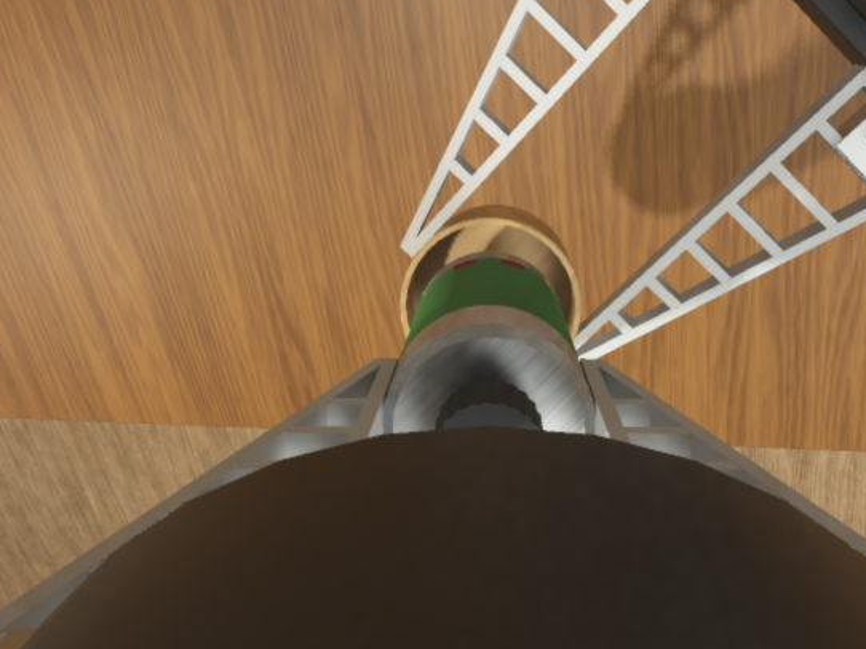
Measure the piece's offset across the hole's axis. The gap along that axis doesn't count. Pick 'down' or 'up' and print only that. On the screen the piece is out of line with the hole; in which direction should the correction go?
up

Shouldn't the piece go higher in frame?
Yes

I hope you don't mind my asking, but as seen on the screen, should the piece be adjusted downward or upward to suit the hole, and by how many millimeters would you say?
Upward, 2 mm

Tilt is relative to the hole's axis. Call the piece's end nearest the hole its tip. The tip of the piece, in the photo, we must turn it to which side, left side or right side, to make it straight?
right

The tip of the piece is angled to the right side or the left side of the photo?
It is angled to the left side.

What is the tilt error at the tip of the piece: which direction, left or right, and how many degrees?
Left, 2°
